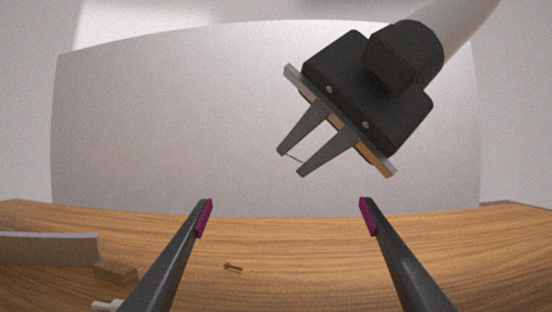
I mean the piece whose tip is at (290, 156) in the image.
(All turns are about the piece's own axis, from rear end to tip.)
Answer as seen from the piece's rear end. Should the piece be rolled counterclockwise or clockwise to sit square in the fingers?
counterclockwise
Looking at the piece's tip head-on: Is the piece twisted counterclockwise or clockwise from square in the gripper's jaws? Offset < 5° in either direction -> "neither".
counterclockwise
